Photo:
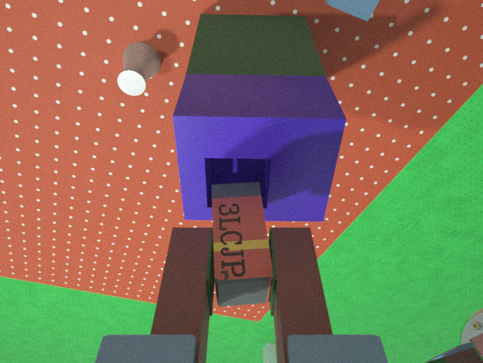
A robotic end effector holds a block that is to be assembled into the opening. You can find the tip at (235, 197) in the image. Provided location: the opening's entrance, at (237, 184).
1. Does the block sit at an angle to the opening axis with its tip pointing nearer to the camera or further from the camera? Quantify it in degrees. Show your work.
If it were straight, the block would be seen about 41° from end-on
It's seen about 50° from end-on
Its rear end leans 50 - 41 = 9° further from the camera, so its tip points nearer to the camera
So: Nearer, 9°
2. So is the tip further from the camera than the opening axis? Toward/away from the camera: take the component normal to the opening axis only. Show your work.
Tip at (235, 197), opening at (237, 184)
Gap along the axis ≈ 3.4 mm
Pushed straight in, it lands at (235, 191)
Its miss has a component of 7.3 px further from the camera
Scale that way ≈ 1.87 px/mm
Offset = 7.3 / 1.87 = 3.9 mm
So: Yes
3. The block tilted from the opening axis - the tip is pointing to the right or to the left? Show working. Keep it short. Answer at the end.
Tip at (235, 197)
30 mm back along its center line: (241, 262)
If it were straight, that would be at (234, 254)
The difference has a component of 7.3 px to the right
At about 2.87 px/mm, that's 7.3 / 2.87 = 2.5 mm
Its rear end leans asin(2.5 / 30) = 5° that way, so its tip points to the left
So: Left
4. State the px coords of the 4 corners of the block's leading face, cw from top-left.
(213, 184), (256, 182), (255, 208), (215, 210)
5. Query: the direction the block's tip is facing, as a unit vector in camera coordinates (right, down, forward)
[-0.08, -0.74, 0.67]
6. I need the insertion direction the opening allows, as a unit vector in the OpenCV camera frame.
[0.00, -0.62, 0.78]
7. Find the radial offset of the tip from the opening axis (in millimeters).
4.0 mm
